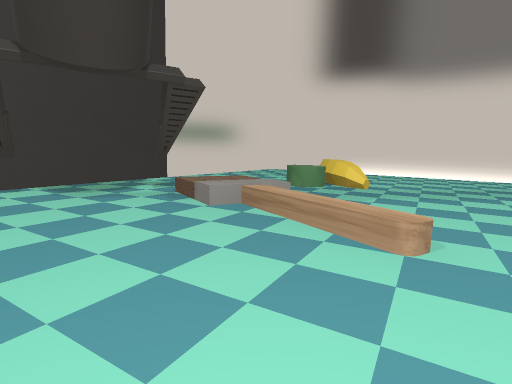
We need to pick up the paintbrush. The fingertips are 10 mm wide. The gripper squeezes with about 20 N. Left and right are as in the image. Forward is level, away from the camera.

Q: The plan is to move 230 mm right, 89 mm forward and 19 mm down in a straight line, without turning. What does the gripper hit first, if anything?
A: The plastic cylinder
